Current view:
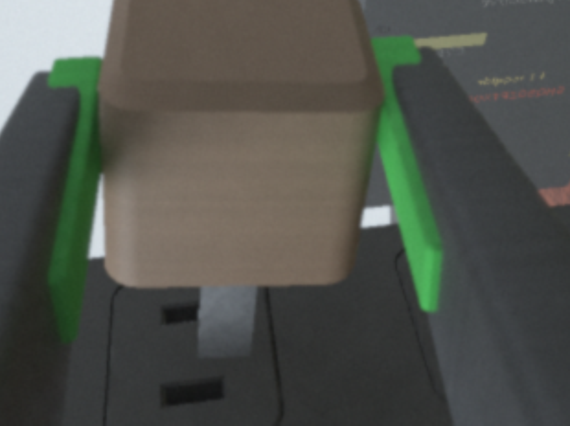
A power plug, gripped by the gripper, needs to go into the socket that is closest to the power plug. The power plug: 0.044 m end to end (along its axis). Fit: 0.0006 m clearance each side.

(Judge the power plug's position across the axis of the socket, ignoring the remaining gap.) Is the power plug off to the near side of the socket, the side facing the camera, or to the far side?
near
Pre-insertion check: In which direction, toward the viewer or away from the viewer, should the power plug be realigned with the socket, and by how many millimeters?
Away from the viewer, 1.3 mm
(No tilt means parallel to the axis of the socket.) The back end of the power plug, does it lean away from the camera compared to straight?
No
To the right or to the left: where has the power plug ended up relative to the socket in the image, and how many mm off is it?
To the right, 4.5 mm
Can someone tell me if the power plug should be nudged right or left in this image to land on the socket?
It should be nudged left.
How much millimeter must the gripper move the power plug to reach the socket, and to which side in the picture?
4.5 mm to the left
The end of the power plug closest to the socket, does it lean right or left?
It leans left.
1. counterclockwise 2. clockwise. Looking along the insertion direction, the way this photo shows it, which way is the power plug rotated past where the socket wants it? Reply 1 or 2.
2
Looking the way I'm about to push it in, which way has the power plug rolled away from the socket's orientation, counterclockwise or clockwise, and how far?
Clockwise, 2°.
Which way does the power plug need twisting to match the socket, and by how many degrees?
Counterclockwise, 2°
